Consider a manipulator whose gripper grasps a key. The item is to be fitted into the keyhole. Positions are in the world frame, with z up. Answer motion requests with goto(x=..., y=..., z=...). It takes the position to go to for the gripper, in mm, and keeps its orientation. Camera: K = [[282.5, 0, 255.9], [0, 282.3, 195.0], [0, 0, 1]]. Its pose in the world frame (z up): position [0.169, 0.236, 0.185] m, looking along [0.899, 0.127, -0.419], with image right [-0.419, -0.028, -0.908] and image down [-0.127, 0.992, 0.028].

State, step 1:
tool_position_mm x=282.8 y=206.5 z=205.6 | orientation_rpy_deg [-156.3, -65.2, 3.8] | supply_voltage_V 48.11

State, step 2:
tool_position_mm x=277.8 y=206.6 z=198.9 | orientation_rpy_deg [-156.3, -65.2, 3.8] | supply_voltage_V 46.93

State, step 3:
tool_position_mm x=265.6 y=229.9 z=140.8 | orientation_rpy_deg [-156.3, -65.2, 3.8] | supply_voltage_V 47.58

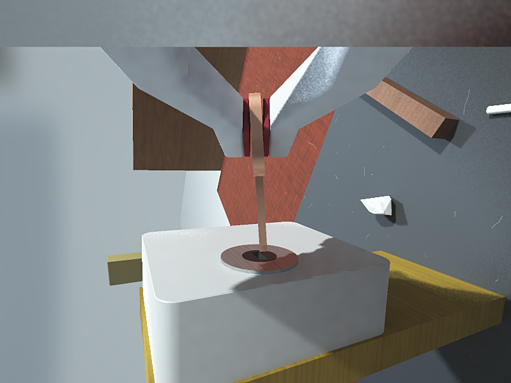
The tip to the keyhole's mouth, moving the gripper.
goto(x=274.3, y=235.1, z=138.1)
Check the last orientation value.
[-156.3, -65.2, 3.8]
